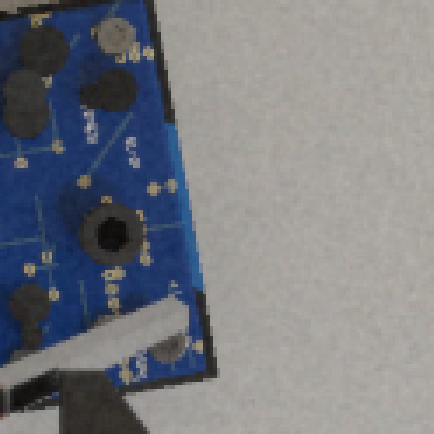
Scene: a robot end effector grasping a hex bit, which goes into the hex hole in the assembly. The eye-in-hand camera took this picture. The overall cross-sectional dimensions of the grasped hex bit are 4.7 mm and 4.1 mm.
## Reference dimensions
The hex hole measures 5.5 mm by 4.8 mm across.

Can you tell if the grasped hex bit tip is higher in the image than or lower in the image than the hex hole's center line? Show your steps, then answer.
Leading end at [172, 315], hex hole at [113, 234]
Gap along the axis ≈ 42.9 mm
Pushed straight in, it lands at [139, 291]
Its miss has a component of 57.3 px toward the bottom of the picture
Scale that way ≈ 6.87 px/mm
Offset = 57.3 / 6.87 = 8.3 mm
Answer: lower
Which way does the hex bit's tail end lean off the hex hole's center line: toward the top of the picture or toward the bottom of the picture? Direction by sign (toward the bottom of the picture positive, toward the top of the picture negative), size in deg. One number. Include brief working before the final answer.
Leading end at [172, 315]
30 mm back along its center line: [54, 369]
If it were straight, that would be at [209, 341]
The difference has a component of 31.5 px toward the bottom of the picture
At about 10.61 px/mm, that's 31.5 / 10.61 = 3.0 mm
Its tail end leans asin(3.0 / 30) = 6° that way, so its leading end points toward the top of the picture
Answer: +6
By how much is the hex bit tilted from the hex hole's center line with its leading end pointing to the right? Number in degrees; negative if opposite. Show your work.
Leading end at [172, 315]
30 mm back along its center line: [54, 369]
If it were straight, that would be at [209, 341]
The difference has a component of 151.8 px to the left
At about 10.68 px/mm, that's 151.8 / 10.68 = 14.2 mm
Its tail end leans asin(14.2 / 30) = 28° that way, so its leading end points to the right
Answer: +28
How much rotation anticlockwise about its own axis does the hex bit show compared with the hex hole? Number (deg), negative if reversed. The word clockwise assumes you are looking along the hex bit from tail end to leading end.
-9
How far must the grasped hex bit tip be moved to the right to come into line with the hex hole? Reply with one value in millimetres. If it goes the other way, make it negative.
-3.8
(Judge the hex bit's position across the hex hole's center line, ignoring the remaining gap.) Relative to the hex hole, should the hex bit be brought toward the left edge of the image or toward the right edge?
It should be brought toward the left edge.
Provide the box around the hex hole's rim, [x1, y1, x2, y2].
[95, 216, 130, 252]
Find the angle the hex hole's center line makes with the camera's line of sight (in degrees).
4°
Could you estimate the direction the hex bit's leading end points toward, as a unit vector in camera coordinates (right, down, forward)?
[0.48, -0.05, 0.88]
